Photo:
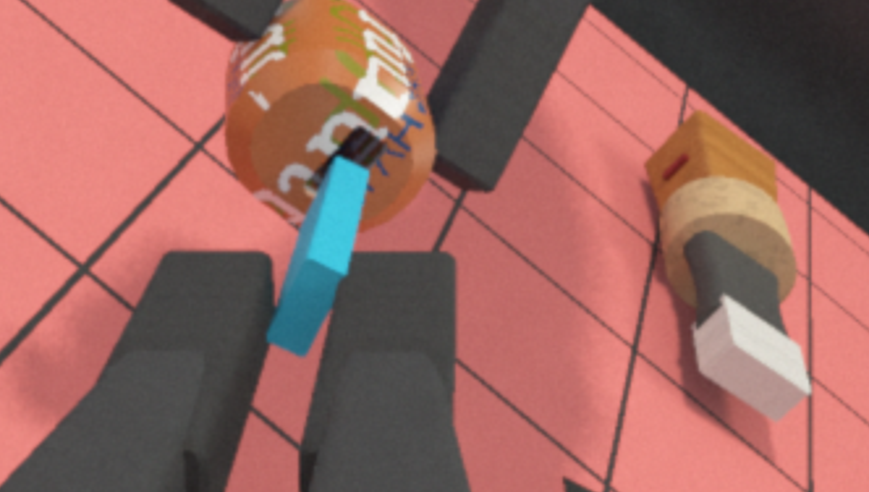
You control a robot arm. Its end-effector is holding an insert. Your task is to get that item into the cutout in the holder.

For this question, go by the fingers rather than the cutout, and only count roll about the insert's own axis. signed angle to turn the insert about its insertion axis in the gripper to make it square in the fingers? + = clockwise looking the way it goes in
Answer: -27°
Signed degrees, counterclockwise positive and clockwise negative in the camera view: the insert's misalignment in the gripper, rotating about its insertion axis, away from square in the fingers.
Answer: -27°
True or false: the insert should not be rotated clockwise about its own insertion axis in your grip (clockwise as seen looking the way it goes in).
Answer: True
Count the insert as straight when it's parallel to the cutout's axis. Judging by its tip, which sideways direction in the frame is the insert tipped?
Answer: Right
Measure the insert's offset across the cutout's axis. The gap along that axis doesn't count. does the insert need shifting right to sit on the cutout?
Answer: yes
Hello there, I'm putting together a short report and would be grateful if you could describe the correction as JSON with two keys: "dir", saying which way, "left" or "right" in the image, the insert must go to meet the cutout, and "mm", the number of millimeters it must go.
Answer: {"dir": "right", "mm": 1.4}
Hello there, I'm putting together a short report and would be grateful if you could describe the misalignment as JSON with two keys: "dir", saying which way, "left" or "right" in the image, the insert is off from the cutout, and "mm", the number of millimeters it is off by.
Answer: {"dir": "left", "mm": 1.4}
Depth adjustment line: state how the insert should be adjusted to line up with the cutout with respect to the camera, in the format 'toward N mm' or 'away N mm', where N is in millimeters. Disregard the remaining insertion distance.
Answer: toward 2.3 mm
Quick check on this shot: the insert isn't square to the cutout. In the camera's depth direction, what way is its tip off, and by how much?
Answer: Away from the camera, 9°
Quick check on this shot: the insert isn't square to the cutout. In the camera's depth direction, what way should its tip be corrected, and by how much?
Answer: Toward the camera, 9°
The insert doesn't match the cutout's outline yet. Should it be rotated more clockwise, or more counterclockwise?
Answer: It should be rotated more clockwise.
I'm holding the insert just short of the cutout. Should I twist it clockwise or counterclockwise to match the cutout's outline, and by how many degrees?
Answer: Clockwise, 14 degrees.
